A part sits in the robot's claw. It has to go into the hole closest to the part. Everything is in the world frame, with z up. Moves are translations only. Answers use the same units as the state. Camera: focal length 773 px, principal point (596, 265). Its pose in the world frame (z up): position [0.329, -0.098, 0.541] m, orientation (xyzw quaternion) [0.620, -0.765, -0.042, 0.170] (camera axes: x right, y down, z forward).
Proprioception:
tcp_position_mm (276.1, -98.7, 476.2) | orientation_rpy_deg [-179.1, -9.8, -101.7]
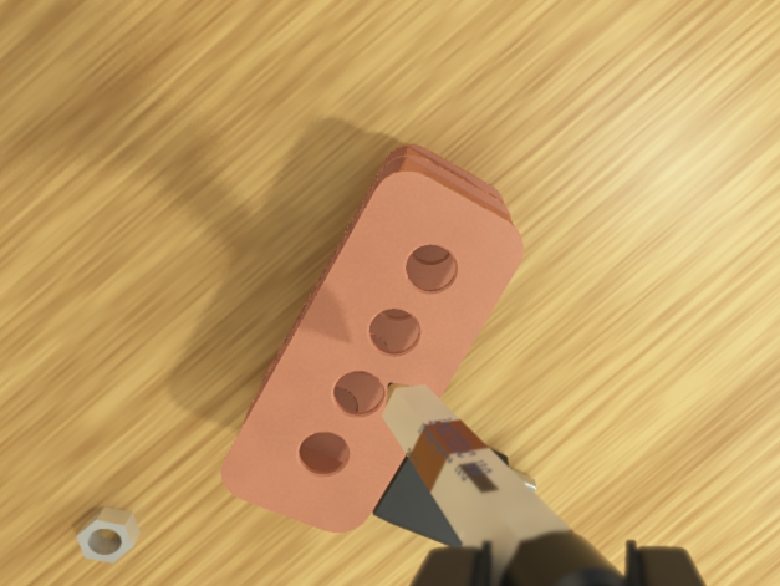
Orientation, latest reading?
[-179.1, -9.8, -101.7]
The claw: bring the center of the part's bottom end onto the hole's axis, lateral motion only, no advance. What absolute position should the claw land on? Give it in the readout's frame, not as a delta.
(279.7, -99.6, 476.2)
